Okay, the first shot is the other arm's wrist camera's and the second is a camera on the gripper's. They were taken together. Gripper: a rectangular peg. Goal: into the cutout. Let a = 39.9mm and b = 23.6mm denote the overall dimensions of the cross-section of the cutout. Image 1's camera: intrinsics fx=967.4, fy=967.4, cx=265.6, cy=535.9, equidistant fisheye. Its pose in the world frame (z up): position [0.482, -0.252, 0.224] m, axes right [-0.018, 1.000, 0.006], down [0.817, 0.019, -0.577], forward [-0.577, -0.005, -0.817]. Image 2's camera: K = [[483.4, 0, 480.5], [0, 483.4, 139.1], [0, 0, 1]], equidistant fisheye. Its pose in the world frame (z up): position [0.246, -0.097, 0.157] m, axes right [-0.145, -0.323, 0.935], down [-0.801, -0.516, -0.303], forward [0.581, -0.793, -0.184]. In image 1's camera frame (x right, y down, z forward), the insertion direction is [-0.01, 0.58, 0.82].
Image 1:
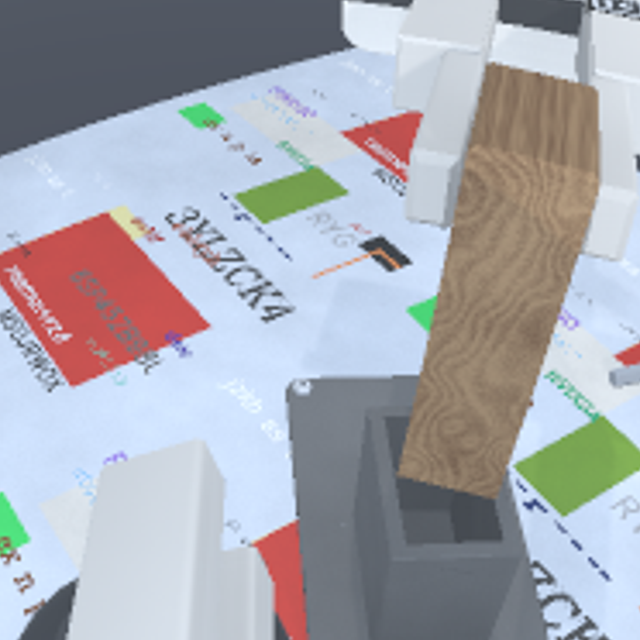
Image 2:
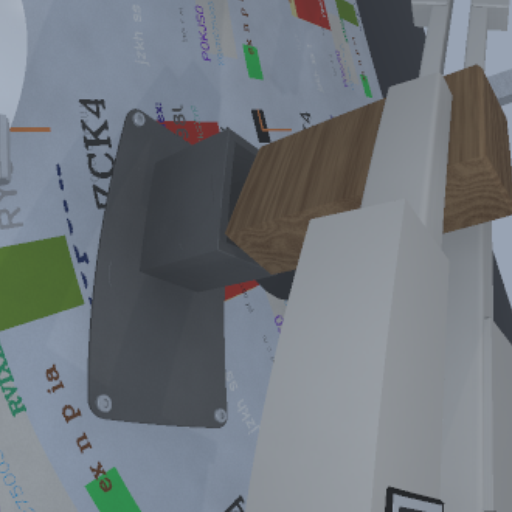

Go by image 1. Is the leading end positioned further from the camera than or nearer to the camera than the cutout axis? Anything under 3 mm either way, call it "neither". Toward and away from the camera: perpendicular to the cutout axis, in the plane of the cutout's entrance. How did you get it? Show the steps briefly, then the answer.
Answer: Image 1: leading end at (457, 431), cutout at (441, 476)
Image 2: leading end at (261, 209), cutout at (252, 201)
Let g be the gap along the axis, d the offset away from image 1's camera, and s the offset to the right in image 1
s ≈ 1.1 mm
In image 1 it looks 11.6 mm out along the axis: 0.64 g + 0.76 d = 11.6
In image 2 it looks 2.4 mm out along the axis: 0.78 g - 0.5 d - 0.37 s = 2.4
Solving: g = 8.7 mm, d = 7.9 mm
Final answer: Further
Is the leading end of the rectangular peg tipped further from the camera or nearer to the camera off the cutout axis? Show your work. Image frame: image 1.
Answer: Leading end at (457, 431)
50 mm back along its center line: (501, 267)
If it were straight, that would be at (493, 271)
The difference has a component of 6.0 px further from the camera
At about 2.89 px/mm, that's 6.0 / 2.89 = 2.1 mm
Its tail end leans asin(2.1 / 50) = 2° that way, so its leading end points nearer to the camera
Final answer: Nearer
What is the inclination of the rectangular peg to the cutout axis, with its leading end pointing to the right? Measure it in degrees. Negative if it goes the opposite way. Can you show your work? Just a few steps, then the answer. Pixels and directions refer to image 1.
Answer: Leading end at (457, 431)
50 mm back along its center line: (501, 267)
If it were straight, that would be at (493, 271)
The difference has a component of 6.8 px to the right
At about 4.83 px/mm, that's 6.8 / 4.83 = 1.4 mm
Its tail end leans asin(1.4 / 50) = 2° that way, so its leading end points to the left
Final answer: -2
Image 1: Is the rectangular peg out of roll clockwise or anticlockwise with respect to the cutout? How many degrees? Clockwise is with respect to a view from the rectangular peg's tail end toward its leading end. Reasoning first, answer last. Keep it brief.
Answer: Across its leading end, its midline runs from (415, 421) to (499, 441)
Matched to the cutout, that would run from (415, 430) to (498, 431)
So it's rolled about 18° clockwise
Final answer: Clockwise, 18°
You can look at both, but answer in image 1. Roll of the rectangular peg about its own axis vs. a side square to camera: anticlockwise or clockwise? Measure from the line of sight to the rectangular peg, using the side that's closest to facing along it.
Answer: Anticlockwise
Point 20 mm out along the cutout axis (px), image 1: (454, 421)
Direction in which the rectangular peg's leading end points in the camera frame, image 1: [-0.05, 0.60, 0.80]
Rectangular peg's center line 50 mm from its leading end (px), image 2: (382, 170)
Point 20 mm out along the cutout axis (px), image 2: (293, 187)
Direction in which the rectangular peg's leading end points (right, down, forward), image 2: [-0.93, 0.30, 0.23]
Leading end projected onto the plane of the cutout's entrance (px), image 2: (244, 215)
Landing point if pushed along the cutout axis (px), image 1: (451, 454)
